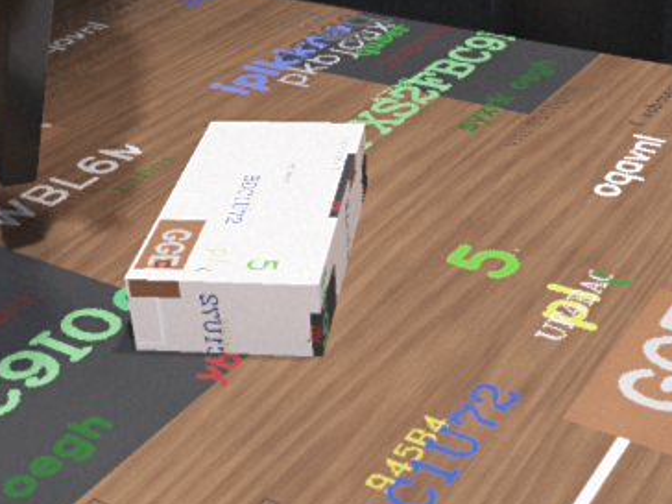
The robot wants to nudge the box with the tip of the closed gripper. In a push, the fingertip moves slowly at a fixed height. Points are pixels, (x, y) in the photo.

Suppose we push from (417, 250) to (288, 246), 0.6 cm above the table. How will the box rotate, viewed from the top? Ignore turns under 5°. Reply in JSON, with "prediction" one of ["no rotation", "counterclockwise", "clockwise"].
{"prediction": "no rotation"}
